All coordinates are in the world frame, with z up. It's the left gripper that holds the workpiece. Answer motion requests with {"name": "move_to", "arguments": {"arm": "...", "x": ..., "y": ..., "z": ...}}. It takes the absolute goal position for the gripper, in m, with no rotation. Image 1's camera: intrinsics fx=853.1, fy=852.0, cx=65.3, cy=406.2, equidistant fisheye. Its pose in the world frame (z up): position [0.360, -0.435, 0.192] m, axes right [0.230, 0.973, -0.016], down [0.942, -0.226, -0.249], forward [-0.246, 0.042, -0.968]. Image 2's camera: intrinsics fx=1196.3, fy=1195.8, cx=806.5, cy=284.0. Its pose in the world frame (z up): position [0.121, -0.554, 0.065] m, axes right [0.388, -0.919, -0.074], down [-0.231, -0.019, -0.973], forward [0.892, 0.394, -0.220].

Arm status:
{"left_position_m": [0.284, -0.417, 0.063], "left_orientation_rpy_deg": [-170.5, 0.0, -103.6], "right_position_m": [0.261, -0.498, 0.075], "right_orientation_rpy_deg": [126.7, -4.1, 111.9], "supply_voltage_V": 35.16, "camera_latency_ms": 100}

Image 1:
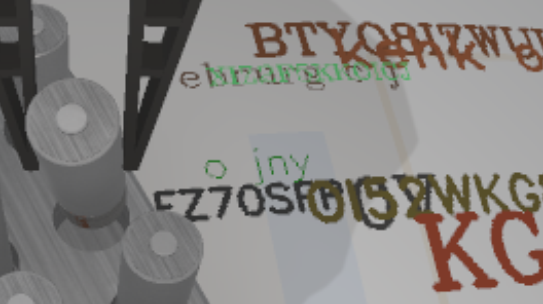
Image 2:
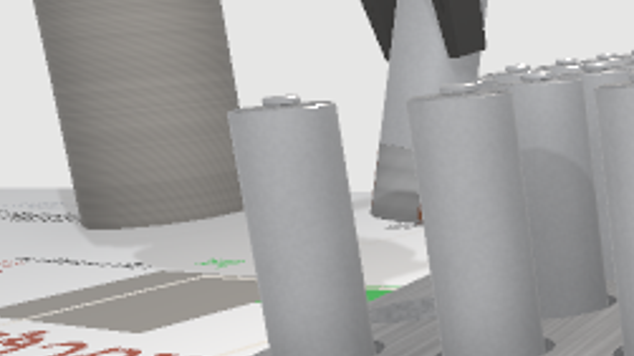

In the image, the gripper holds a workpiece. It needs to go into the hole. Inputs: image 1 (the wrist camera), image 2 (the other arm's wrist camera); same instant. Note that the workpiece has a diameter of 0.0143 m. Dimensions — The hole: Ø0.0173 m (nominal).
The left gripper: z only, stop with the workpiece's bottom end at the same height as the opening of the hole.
{"name": "move_to", "arguments": {"arm": "left", "x": 0.284, "y": -0.417, "z": 0.048}}
